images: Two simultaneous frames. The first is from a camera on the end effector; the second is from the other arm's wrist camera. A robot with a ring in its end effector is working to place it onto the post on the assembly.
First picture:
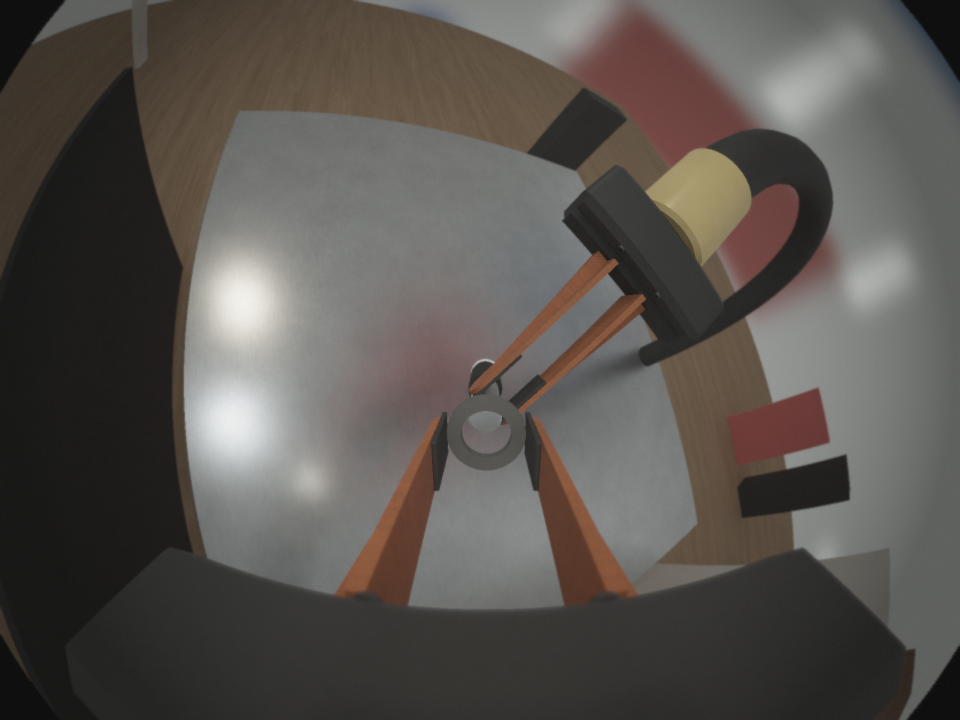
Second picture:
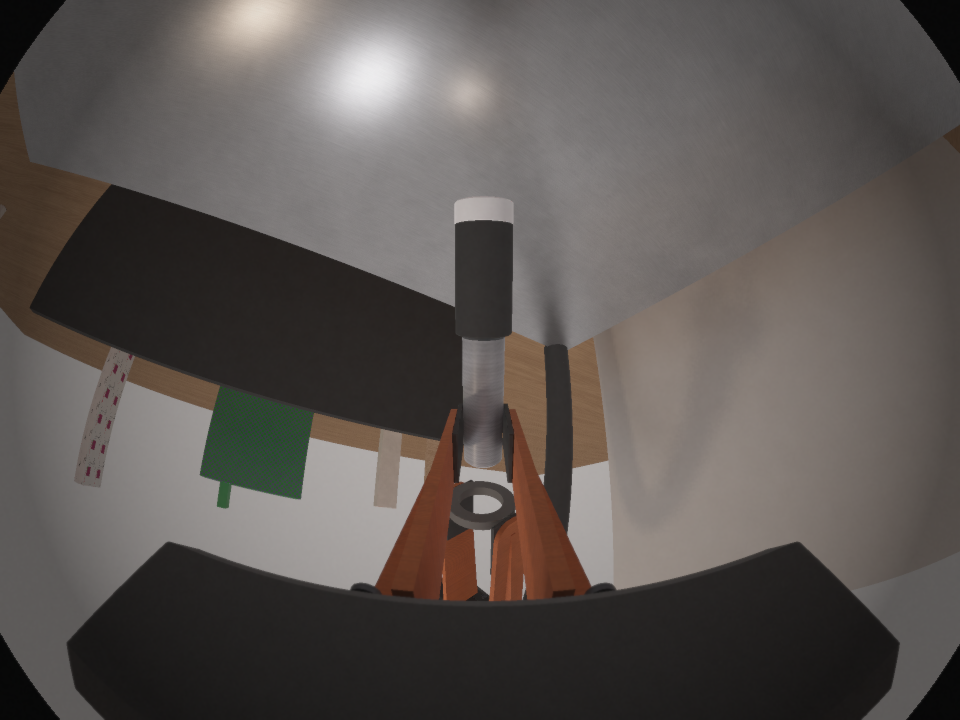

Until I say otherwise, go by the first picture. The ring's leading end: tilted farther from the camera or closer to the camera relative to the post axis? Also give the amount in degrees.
1° farther
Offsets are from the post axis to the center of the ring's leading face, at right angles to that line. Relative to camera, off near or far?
Near
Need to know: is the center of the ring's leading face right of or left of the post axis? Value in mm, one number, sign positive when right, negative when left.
0.7
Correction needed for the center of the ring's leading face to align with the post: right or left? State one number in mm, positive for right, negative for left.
-0.7
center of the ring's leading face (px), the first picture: (486, 431)
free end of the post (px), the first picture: (485, 418)
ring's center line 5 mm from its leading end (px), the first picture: (486, 435)
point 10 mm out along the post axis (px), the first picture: (485, 424)
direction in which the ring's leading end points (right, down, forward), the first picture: [0.03, -0.16, 0.99]
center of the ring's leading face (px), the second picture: (481, 499)
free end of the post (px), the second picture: (483, 459)
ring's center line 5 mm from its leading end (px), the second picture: (480, 507)
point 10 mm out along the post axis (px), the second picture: (482, 476)
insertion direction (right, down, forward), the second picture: [0.00, -0.97, -0.25]
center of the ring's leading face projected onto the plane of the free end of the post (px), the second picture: (481, 461)
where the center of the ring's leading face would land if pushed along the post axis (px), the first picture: (486, 415)
